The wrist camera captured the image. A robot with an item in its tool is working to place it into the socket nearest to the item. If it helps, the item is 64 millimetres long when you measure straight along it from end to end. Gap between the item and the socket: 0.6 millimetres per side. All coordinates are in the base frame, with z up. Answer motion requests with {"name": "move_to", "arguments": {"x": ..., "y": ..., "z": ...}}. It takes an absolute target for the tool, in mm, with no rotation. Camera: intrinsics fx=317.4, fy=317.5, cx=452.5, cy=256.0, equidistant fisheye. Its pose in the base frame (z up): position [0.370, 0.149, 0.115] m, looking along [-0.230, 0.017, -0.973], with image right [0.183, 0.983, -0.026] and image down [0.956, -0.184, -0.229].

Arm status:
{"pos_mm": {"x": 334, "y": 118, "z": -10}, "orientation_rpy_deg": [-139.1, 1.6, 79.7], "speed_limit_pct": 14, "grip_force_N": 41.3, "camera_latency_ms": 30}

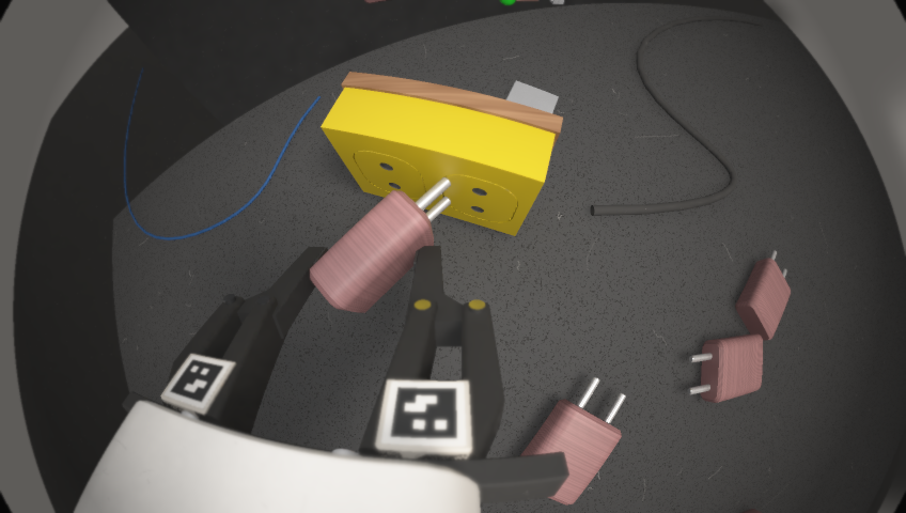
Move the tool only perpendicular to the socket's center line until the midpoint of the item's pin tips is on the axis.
{"name": "move_to", "arguments": {"x": 340, "y": 130, "z": -14}}
